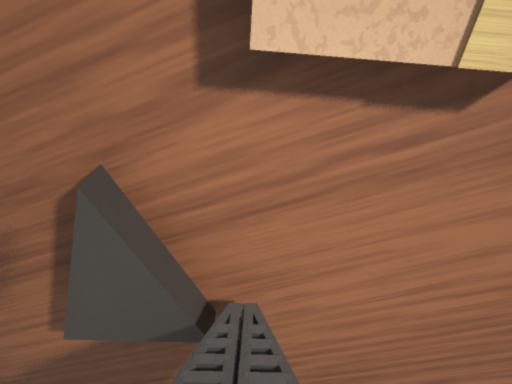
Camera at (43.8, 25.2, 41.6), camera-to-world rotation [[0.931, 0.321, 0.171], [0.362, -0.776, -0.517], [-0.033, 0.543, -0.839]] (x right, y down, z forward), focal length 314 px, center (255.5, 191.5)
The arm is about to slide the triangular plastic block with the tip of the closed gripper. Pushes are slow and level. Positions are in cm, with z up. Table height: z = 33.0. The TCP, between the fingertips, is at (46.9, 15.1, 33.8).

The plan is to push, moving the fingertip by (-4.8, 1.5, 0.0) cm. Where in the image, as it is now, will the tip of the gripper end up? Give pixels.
(125, 247)

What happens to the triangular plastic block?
It slides, and turns counterclockwise by about 15° (seen from above).
